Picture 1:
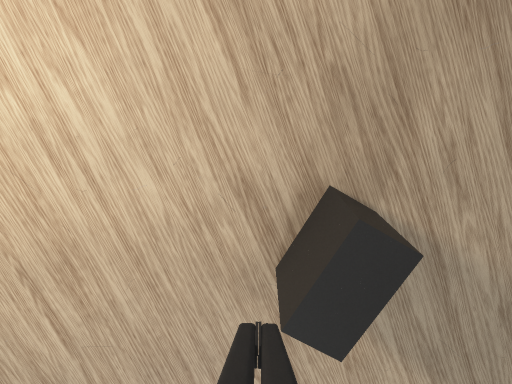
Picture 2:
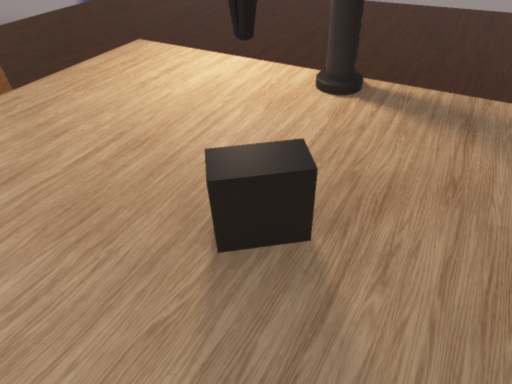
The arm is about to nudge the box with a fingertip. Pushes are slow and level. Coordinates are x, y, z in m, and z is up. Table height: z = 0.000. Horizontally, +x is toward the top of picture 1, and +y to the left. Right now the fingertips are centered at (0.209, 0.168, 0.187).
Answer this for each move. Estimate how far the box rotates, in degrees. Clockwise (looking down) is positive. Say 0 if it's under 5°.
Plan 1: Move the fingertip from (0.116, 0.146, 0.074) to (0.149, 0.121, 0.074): 0
